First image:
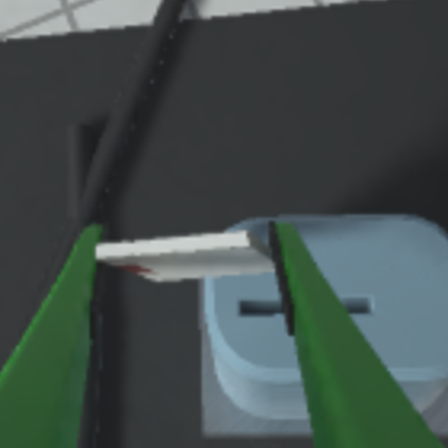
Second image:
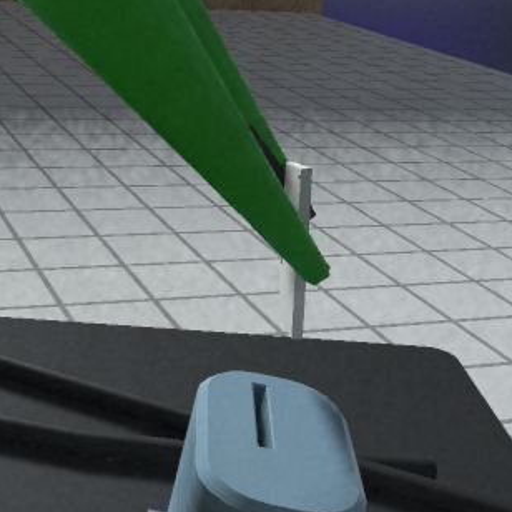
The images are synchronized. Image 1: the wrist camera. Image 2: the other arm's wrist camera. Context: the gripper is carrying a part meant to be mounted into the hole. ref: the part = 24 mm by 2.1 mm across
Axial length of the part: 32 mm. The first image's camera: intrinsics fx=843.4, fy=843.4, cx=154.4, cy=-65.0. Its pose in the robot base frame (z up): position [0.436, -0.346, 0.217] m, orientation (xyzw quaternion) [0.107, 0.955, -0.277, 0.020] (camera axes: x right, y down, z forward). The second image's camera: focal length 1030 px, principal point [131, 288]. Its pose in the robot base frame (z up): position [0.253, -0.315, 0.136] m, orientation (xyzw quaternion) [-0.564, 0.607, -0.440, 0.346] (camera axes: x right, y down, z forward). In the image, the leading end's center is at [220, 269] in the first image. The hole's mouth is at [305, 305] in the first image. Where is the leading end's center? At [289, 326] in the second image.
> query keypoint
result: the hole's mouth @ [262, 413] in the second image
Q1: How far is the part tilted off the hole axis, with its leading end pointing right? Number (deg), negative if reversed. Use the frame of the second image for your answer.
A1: 12
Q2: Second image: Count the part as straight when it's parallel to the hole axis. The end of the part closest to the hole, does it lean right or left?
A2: It leans right.
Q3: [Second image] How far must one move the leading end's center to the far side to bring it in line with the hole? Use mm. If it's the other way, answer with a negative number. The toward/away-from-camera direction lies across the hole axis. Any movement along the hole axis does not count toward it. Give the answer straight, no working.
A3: -16
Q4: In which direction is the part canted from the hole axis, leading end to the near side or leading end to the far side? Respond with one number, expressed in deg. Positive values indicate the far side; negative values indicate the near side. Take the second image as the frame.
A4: -10
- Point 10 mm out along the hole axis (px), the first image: [307, 290]
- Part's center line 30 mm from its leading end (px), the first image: [173, 246]
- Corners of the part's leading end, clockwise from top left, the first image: [157, 269], [285, 258], [287, 270], [158, 281]
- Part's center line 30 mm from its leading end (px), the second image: [297, 175]
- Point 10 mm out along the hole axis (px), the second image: [275, 367]
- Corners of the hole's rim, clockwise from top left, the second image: [253, 383], [266, 385], [273, 448], [258, 445]
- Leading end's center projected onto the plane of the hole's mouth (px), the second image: [274, 380]
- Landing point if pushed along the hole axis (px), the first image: [223, 289]
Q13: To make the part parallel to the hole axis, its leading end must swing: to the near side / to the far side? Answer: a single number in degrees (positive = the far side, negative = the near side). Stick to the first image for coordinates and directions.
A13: -11
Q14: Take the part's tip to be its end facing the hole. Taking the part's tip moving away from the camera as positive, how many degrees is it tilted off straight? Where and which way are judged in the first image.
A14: 11°
